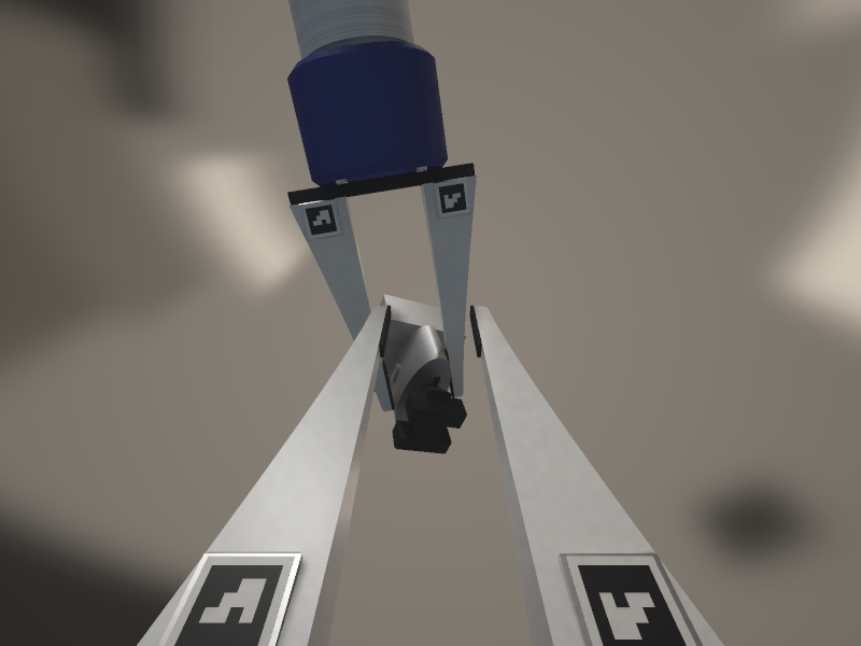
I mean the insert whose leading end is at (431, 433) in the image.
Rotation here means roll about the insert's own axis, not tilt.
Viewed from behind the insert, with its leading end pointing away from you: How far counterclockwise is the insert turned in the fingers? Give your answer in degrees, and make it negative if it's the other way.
+28
